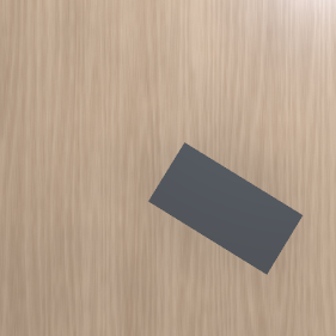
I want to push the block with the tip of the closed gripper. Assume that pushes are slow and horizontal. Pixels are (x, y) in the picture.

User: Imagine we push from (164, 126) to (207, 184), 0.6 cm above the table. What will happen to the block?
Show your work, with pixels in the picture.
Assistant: In the picture, it goes mostly down.
The center of mass is at (223, 206).
The push's line passes through the center of mass.
Pushing down, through the center of mass, slides it with almost no turn.
Answer: It slides along with almost no turn.
